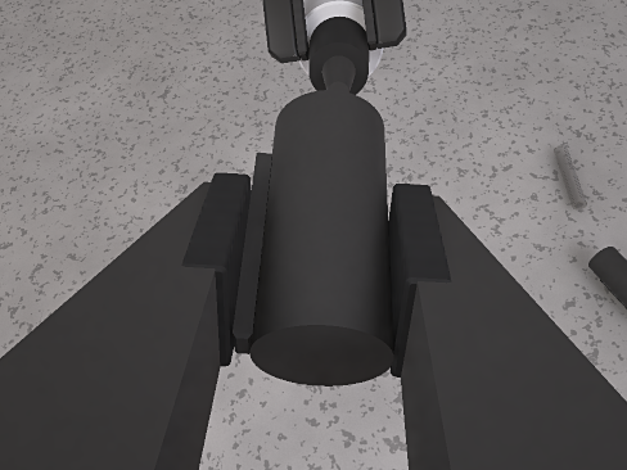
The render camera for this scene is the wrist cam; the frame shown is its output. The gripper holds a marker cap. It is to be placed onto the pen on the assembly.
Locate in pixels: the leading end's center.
(329, 130)
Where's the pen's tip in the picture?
(338, 91)
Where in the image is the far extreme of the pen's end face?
(337, 101)
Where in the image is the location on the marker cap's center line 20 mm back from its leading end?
(326, 225)
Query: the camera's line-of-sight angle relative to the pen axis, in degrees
22
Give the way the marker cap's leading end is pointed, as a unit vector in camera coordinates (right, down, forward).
[0.04, -0.79, 0.61]
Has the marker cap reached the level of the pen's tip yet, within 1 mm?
No
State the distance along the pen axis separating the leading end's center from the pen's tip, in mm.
19.1
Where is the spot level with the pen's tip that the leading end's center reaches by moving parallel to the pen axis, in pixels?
(331, 87)
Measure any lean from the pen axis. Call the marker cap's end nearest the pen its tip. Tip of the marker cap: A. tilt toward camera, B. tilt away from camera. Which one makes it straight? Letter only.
B
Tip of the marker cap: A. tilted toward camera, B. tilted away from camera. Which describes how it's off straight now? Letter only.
A
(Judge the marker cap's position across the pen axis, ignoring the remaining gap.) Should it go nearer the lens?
No
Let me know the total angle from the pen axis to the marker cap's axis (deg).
19
